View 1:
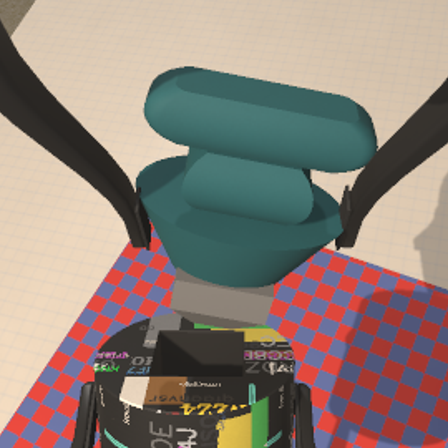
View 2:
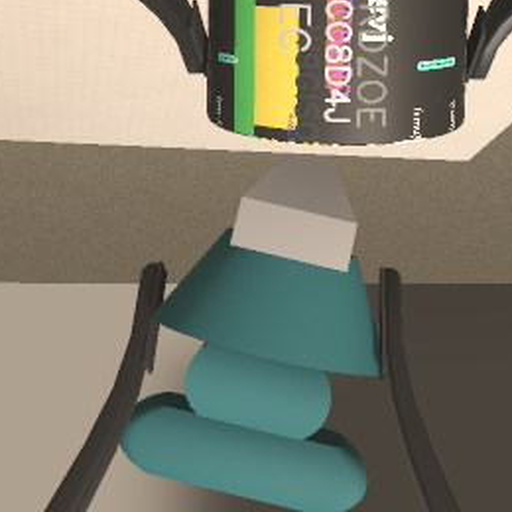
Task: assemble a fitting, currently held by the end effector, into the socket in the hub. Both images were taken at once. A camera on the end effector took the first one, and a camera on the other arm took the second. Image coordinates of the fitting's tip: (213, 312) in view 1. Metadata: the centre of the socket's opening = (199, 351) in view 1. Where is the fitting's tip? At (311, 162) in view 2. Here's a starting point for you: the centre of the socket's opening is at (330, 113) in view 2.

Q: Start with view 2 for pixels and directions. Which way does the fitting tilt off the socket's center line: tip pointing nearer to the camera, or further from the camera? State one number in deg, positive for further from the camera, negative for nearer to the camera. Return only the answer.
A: 18.4
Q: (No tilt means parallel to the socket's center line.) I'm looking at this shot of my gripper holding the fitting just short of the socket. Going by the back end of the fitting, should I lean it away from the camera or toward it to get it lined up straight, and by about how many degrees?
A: Away from the camera, 18.4°
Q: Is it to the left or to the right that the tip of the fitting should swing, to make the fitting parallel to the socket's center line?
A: Left
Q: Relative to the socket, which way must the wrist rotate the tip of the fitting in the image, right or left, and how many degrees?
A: Left, 12.1 degrees
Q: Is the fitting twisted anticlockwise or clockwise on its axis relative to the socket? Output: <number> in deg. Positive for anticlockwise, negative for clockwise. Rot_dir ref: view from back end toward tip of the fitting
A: 0.0
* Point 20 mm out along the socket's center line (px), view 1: (197, 293)
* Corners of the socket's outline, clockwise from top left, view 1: (160, 330), (243, 331), (243, 375), (149, 375)
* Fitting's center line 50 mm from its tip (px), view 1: (246, 180)
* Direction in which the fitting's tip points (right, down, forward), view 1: [-0.17, 0.78, 0.60]
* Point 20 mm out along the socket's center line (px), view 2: (328, 192)
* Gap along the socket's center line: 13 mm
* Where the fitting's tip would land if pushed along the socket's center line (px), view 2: (312, 111)
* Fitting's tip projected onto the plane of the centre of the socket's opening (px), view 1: (213, 349)
